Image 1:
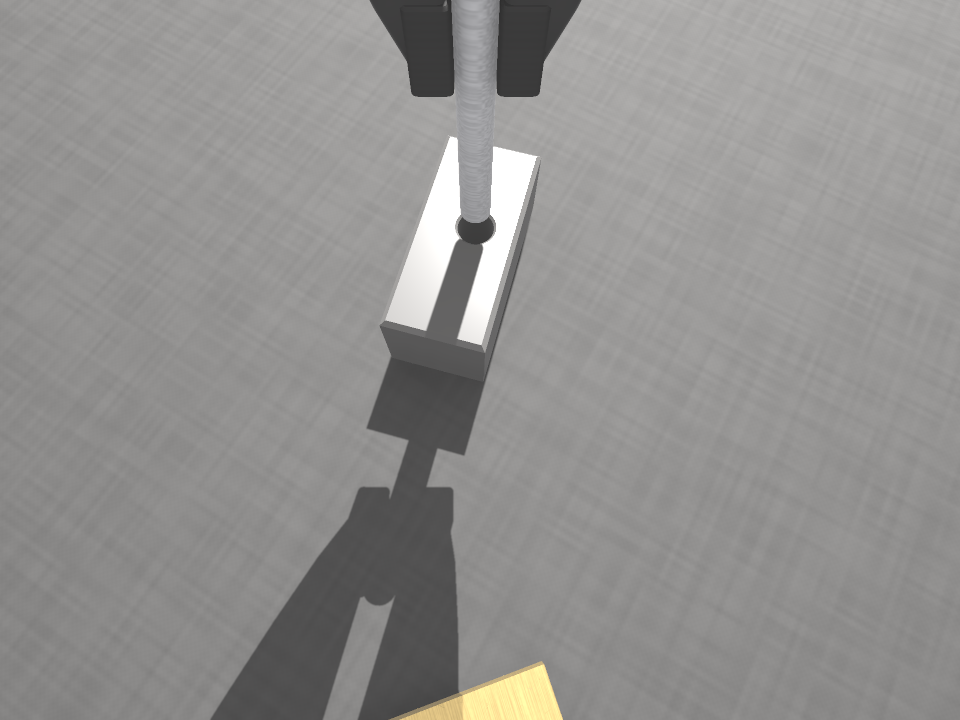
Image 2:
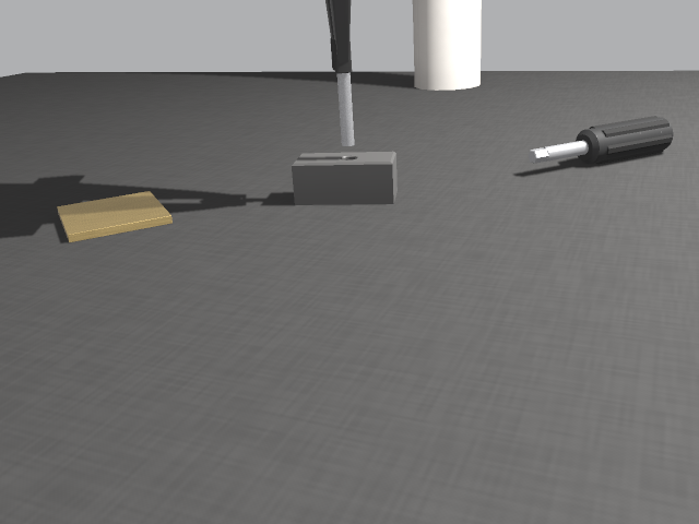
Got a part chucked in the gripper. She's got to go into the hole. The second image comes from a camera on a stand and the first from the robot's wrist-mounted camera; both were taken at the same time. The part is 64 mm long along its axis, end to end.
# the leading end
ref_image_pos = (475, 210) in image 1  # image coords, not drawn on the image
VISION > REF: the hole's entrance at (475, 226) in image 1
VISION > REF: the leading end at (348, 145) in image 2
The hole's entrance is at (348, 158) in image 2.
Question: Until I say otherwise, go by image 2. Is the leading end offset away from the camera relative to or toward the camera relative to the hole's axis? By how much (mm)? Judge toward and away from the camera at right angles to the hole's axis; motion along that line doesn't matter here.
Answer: Away, 0.1 mm

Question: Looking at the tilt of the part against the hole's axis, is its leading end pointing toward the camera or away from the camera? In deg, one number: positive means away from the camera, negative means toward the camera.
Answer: 0

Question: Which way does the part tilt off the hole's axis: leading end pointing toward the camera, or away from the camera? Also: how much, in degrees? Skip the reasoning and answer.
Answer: 0 degrees

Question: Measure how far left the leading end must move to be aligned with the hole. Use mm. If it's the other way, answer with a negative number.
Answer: 0.0

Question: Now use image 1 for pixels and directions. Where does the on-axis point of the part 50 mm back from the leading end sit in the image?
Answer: (475, 45)

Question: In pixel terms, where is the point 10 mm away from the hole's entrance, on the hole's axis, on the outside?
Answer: (475, 205)

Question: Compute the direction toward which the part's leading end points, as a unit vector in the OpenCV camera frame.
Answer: [0.00, 0.32, 0.95]

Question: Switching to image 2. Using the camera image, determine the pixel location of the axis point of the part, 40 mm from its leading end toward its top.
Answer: (343, 77)

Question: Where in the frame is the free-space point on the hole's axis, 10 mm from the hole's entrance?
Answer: (347, 141)

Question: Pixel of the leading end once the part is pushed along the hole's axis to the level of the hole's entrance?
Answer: (348, 157)

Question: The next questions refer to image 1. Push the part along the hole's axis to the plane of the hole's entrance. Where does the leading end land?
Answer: (475, 226)

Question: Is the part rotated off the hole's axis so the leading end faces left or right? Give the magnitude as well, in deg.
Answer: 0 degrees
